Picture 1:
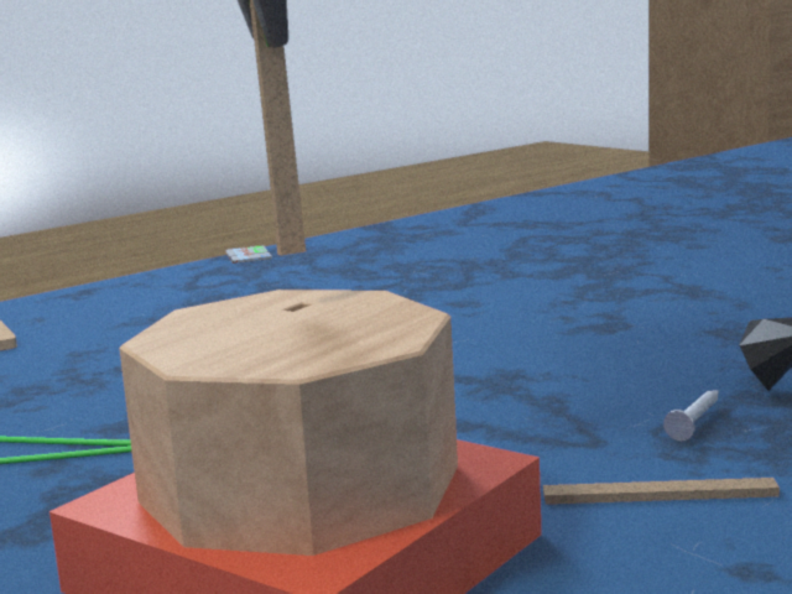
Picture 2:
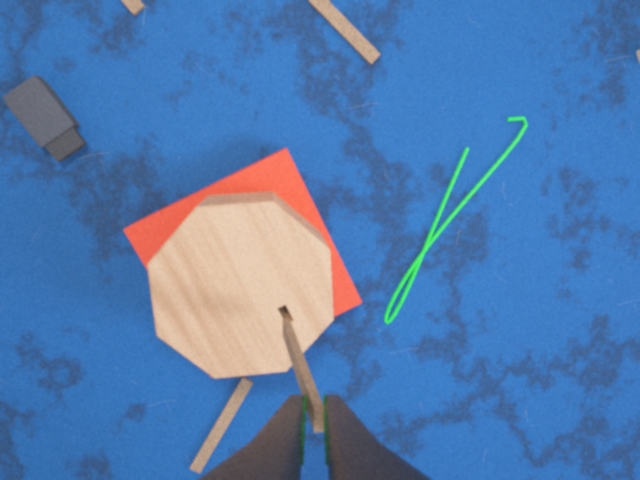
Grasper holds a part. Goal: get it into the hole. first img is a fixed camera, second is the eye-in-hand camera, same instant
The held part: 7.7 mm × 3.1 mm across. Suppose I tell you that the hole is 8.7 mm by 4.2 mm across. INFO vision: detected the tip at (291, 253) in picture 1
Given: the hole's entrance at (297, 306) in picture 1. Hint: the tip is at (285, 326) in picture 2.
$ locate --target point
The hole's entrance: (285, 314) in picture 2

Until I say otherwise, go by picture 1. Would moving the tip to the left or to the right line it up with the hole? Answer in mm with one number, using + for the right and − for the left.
0
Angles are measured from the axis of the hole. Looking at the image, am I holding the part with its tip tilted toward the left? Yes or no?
No
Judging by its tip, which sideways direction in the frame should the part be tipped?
Left
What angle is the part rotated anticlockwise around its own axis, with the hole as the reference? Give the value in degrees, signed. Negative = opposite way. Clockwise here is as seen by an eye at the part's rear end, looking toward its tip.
-26
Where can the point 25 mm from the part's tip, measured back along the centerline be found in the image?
(282, 166)
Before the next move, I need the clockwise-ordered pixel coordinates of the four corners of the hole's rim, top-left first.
(282, 309), (302, 302), (312, 304), (293, 311)
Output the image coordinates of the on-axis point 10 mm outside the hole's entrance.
(295, 273)
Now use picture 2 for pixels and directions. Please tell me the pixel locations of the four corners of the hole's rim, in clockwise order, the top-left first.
(277, 309), (285, 305), (293, 320), (285, 324)
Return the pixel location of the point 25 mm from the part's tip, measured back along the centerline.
(294, 351)
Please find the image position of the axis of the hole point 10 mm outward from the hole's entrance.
(286, 322)
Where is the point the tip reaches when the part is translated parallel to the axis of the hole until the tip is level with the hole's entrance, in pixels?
(284, 313)
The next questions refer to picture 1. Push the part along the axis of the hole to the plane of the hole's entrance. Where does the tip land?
(296, 307)
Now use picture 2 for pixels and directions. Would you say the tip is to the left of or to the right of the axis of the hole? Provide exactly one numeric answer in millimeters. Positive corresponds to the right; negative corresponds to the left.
0
